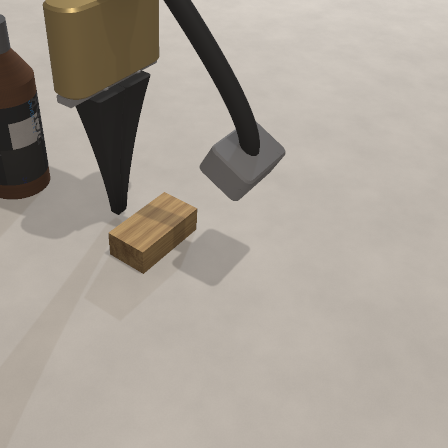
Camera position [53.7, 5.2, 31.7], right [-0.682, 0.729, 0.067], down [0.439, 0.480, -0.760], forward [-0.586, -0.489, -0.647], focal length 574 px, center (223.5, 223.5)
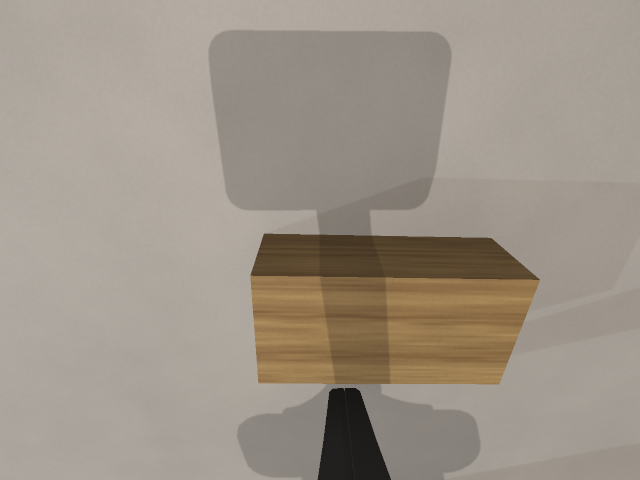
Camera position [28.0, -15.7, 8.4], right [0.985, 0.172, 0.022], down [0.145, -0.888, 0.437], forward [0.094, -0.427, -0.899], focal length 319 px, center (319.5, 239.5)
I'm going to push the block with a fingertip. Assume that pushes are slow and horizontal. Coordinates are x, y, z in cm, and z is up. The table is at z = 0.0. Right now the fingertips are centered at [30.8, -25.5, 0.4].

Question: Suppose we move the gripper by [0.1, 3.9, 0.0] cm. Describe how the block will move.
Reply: It slides along with almost no turn.

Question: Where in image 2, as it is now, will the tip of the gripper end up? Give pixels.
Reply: [372, 310]

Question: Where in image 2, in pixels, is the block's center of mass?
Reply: [379, 307]

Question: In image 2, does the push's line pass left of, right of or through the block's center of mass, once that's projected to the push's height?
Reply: Through it
